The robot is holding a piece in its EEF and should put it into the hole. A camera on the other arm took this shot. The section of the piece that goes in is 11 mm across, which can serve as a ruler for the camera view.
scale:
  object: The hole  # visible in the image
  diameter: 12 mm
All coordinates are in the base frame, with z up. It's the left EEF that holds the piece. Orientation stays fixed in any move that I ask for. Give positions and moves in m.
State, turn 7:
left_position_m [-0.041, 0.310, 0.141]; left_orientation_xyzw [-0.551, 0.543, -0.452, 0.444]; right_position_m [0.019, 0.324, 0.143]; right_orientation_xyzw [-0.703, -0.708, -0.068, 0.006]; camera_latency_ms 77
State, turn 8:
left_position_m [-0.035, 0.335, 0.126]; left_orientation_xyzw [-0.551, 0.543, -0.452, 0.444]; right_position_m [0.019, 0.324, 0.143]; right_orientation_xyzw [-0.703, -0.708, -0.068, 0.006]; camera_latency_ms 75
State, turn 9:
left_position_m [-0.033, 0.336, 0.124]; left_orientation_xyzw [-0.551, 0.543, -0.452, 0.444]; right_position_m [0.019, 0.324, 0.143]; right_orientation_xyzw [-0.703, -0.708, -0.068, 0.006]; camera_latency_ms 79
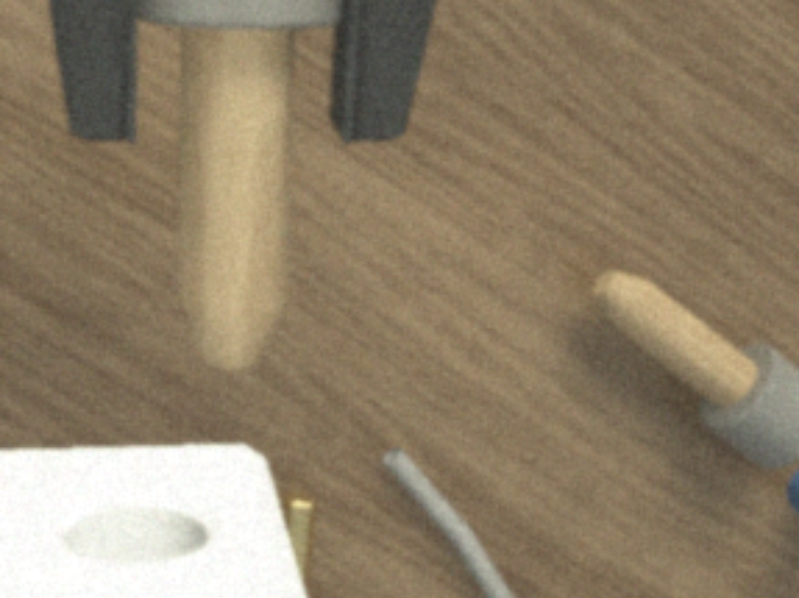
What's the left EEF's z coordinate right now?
0.124
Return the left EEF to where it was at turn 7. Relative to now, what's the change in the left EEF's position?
[-0.008, -0.026, 0.017]
